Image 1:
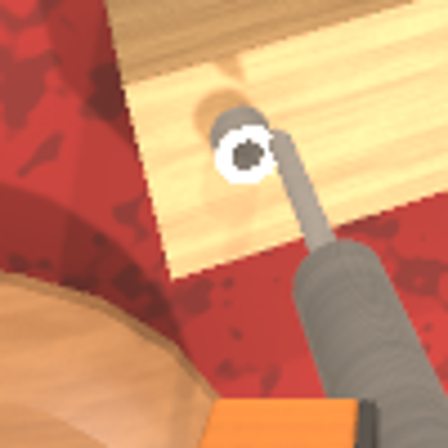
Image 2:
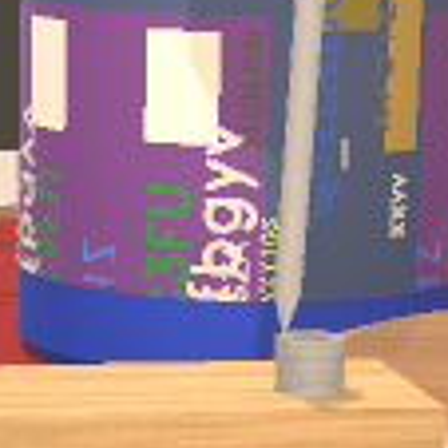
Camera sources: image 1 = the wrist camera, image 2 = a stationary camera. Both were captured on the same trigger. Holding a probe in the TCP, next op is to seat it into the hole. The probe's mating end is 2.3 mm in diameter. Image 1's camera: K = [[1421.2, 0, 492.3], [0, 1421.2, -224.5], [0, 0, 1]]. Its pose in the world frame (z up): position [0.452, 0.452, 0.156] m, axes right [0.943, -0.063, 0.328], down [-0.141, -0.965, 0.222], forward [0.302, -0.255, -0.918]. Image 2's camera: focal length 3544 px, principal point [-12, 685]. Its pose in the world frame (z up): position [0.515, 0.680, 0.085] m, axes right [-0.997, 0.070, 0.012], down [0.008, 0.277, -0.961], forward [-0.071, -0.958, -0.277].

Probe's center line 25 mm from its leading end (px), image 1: [321, 242]
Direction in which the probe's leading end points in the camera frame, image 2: [-0.04, 0.93, 0.37]
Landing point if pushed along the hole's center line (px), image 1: [272, 124]
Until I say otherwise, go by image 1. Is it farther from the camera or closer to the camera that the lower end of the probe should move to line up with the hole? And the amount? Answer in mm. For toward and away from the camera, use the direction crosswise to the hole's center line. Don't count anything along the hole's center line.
2.0 mm farther
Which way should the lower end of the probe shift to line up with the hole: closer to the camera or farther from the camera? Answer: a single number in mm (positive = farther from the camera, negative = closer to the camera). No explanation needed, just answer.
2.0
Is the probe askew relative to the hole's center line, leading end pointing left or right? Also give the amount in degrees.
0 degrees
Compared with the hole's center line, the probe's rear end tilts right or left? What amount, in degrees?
0 degrees
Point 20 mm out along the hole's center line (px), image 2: [319, 102]
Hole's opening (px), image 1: [247, 155]
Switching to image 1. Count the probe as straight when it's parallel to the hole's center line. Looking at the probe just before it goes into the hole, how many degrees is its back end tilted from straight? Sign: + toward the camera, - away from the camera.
+6°
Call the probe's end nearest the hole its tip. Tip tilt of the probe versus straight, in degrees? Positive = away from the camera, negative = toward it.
+6°
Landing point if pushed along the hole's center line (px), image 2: [283, 342]
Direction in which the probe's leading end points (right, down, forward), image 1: [-0.30, -0.13, 0.95]
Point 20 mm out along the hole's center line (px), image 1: [287, 266]
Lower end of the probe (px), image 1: [274, 129]
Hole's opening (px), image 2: [310, 337]
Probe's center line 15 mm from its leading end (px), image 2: [297, 157]
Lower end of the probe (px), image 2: [284, 331]
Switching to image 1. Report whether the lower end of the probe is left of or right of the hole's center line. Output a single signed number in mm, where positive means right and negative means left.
3.3
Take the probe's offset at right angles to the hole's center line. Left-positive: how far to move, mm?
3.3 mm
